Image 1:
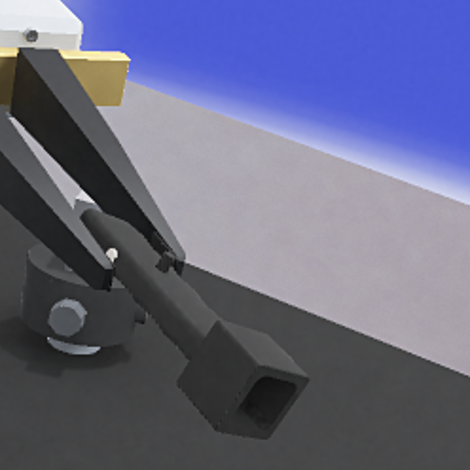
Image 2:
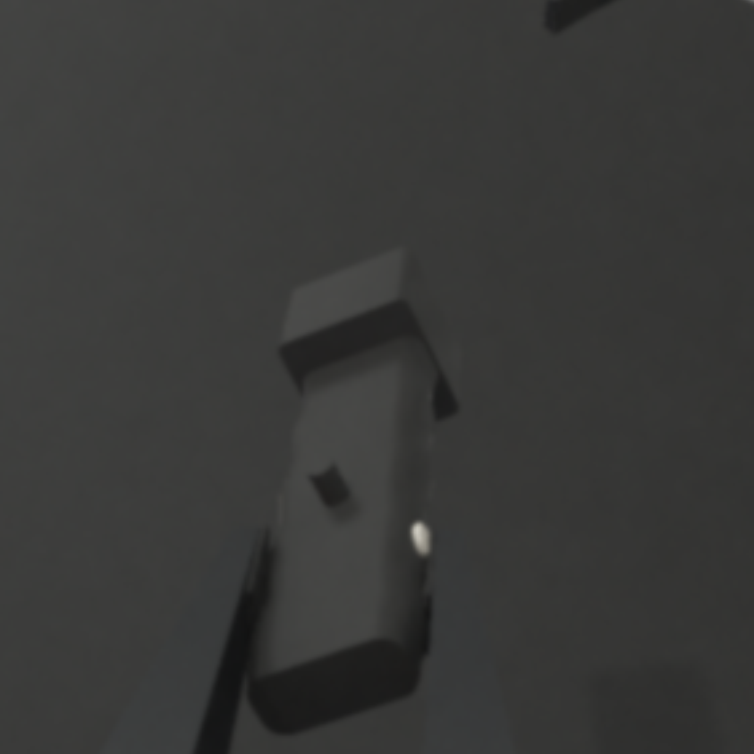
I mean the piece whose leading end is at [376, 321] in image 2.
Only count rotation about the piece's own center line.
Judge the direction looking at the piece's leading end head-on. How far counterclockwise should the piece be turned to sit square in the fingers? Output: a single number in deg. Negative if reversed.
24
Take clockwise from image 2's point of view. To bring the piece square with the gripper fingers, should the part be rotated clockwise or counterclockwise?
Clockwise
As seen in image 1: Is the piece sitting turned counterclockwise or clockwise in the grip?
Clockwise
